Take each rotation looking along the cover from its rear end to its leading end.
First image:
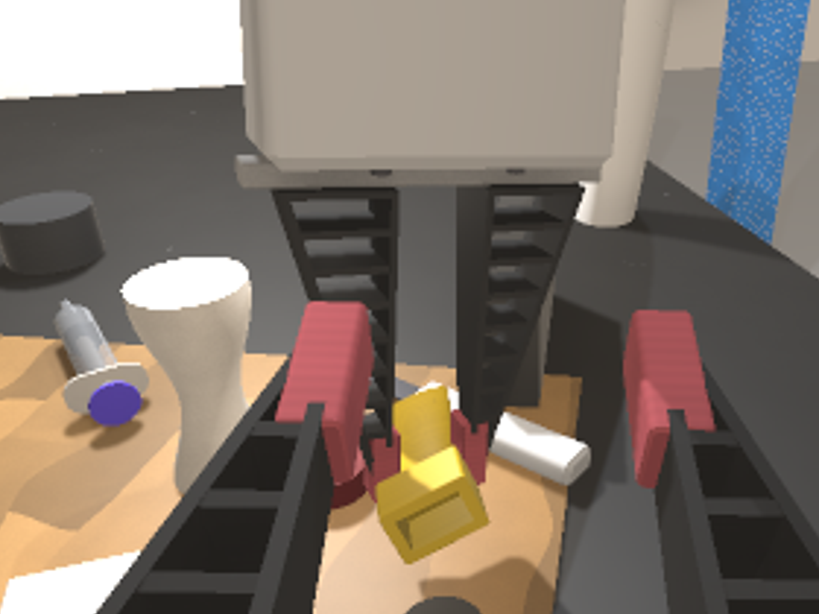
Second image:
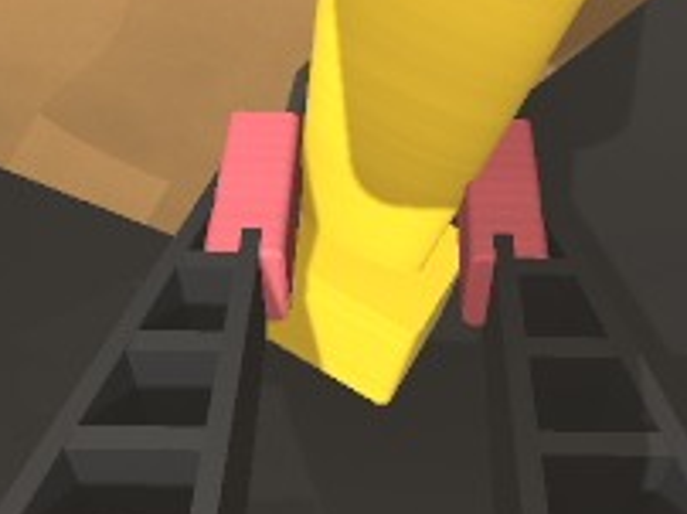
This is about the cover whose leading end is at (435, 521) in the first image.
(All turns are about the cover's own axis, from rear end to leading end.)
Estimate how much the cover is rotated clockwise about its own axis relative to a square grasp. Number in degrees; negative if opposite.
26.8
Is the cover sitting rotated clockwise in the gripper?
yes
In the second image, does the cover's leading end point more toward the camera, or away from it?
away
